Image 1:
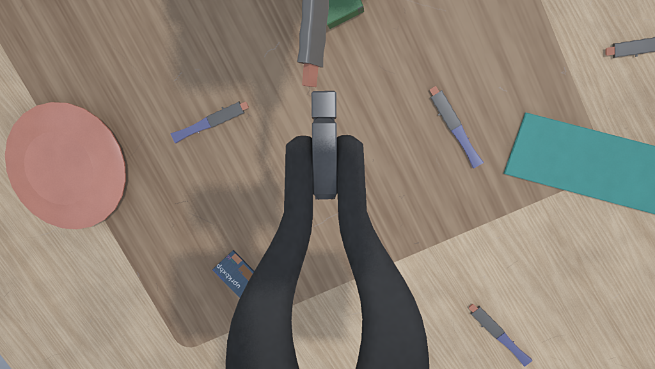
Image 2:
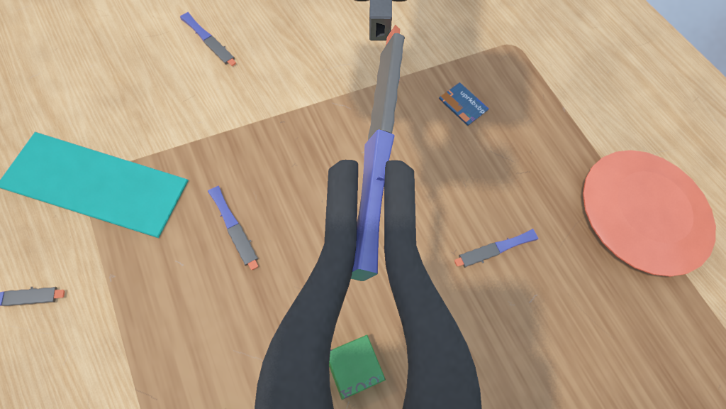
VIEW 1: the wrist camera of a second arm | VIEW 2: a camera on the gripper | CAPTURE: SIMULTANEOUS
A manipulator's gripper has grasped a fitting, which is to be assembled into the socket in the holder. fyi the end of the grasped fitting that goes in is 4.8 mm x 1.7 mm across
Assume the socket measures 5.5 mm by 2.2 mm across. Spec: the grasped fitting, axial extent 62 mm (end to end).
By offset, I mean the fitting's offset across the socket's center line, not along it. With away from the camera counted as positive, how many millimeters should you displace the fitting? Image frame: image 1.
1.0 mm
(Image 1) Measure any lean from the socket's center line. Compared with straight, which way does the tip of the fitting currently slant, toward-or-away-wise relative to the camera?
Away from the camera
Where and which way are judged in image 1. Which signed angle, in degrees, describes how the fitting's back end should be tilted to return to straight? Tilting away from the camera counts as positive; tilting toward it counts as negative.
+6°
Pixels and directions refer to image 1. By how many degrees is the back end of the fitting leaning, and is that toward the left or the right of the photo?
6°, toward the right.
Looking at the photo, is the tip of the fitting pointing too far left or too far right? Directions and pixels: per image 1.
It's pointing too far left.
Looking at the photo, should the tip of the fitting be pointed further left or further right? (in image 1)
It should be pointed further right.
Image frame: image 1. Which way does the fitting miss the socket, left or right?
left
